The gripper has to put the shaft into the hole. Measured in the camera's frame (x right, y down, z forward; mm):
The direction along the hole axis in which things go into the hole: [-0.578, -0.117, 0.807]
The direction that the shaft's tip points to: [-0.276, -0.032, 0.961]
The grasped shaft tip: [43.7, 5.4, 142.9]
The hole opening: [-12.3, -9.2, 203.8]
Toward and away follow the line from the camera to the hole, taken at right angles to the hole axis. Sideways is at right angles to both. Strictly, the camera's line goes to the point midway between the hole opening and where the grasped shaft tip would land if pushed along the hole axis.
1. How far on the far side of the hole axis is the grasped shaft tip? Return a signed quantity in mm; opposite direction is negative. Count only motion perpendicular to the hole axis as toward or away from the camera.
10.6

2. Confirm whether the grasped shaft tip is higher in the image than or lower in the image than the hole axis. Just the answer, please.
lower

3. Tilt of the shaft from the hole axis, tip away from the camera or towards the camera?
away

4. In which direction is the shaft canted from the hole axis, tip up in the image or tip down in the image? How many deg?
down, 2°
